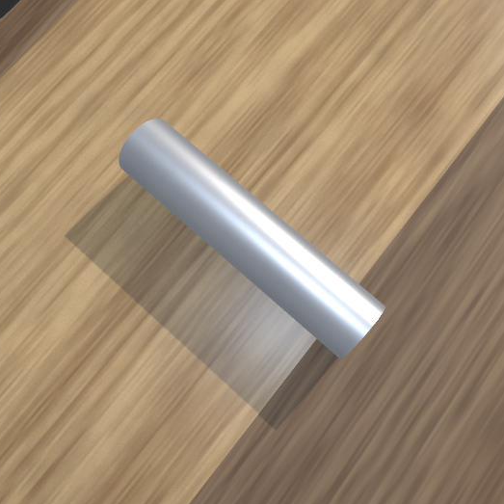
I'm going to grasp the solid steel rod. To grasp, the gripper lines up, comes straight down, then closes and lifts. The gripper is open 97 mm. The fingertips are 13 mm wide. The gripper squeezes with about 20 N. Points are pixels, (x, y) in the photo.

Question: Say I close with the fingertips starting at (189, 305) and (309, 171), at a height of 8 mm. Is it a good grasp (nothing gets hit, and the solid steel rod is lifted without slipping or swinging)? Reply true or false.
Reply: true
